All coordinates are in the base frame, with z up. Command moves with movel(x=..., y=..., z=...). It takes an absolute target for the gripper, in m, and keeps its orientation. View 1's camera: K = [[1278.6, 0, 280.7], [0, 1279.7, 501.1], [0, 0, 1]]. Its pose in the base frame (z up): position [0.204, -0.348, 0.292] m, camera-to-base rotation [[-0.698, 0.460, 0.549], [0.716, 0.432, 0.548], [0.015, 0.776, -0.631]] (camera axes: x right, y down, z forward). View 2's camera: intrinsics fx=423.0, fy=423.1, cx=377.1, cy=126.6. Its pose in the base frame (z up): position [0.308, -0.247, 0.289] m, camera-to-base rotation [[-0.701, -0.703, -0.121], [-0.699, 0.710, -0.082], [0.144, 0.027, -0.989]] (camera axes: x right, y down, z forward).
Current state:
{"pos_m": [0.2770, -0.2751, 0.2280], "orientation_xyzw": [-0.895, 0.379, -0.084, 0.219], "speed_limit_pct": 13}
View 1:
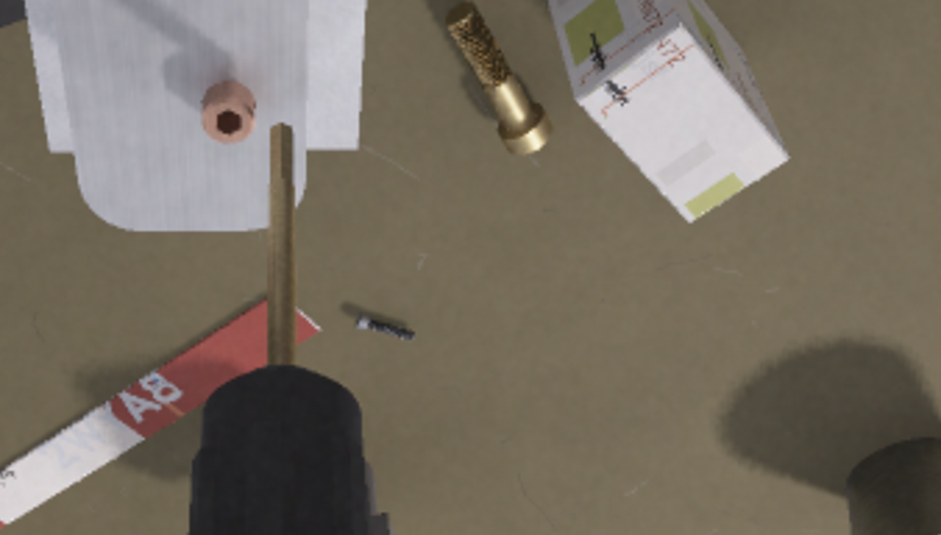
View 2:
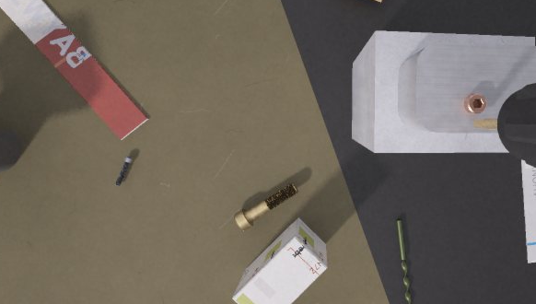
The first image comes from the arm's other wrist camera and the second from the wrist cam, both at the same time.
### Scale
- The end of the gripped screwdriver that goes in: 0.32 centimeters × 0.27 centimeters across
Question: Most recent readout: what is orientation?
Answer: [-0.895, 0.379, -0.084, 0.219]

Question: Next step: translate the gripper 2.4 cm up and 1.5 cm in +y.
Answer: movel(x=0.2770, y=-0.2601, z=0.2520)
